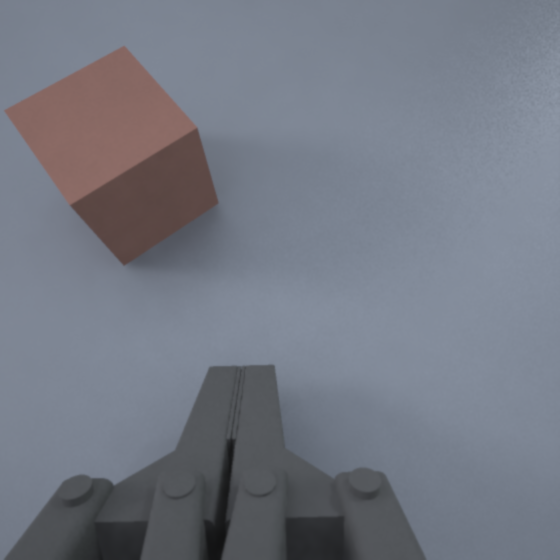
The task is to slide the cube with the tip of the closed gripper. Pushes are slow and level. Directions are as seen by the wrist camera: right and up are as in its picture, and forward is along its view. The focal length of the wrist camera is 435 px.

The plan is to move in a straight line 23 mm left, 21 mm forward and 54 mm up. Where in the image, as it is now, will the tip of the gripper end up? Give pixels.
(168, 182)

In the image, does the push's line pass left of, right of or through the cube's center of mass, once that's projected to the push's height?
Right of it

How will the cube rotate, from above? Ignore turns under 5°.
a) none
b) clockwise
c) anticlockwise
c

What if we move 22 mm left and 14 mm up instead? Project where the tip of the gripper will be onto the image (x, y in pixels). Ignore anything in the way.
(149, 332)

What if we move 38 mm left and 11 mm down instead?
(79, 439)
